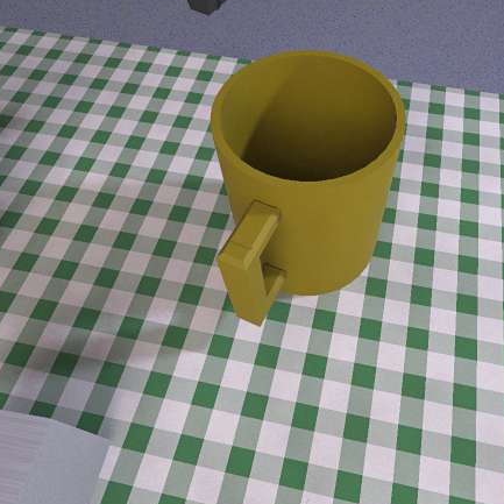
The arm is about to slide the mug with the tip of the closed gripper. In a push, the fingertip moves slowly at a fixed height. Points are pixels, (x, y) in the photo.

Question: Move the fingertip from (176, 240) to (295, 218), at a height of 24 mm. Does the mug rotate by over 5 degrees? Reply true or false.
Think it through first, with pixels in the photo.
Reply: In the photo, it goes mostly right.
The center of mass is at (302, 201). Projected to the push's height, it's at (302, 217).
The push's line passes through the center of mass.
Pushing right, through the center of mass, slides it with almost no turn.
Answer: false
